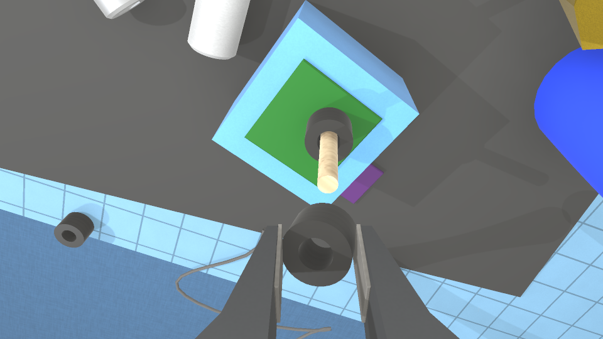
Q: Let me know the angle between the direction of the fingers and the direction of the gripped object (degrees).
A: 23 degrees
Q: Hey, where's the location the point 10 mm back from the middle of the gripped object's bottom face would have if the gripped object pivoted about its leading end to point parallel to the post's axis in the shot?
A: x=324, y=254
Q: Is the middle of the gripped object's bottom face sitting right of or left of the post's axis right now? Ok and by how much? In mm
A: Left, 0.5 mm
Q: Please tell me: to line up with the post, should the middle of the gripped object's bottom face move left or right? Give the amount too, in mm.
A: Right, 0.5 mm
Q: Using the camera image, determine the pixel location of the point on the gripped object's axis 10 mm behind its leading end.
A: x=318, y=247
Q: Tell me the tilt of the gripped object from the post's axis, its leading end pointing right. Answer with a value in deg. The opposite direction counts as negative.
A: +10
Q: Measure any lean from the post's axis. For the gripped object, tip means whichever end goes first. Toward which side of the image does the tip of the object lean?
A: Right
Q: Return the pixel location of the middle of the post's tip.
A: x=327, y=184
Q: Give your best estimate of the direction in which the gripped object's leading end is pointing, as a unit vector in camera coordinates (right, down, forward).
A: [0.24, -0.28, 0.93]
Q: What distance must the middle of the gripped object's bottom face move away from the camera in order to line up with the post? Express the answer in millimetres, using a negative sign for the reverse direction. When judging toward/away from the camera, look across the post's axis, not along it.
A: -5.0
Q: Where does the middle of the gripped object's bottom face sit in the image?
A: x=325, y=233
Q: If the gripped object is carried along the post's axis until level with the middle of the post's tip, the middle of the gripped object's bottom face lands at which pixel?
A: x=326, y=196
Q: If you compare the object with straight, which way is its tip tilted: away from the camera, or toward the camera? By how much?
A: Away from the camera, 13 degrees
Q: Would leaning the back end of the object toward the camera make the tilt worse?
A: Yes
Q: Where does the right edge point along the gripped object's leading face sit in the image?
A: x=357, y=236
